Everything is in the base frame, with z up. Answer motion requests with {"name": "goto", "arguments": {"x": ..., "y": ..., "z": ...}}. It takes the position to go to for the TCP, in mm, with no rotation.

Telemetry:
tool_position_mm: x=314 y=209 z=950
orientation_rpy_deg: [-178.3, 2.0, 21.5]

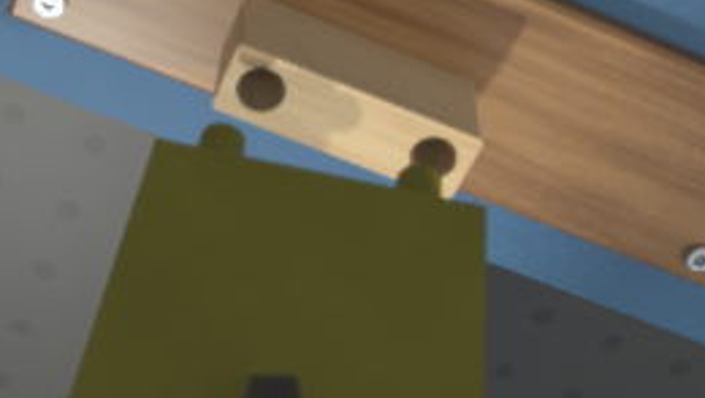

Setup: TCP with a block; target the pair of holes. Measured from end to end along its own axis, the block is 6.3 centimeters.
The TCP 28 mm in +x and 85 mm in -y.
{"name": "goto", "arguments": {"x": 342, "y": 124, "z": 950}}
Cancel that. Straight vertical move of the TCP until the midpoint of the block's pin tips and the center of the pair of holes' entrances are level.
{"name": "goto", "arguments": {"x": 314, "y": 209, "z": 938}}
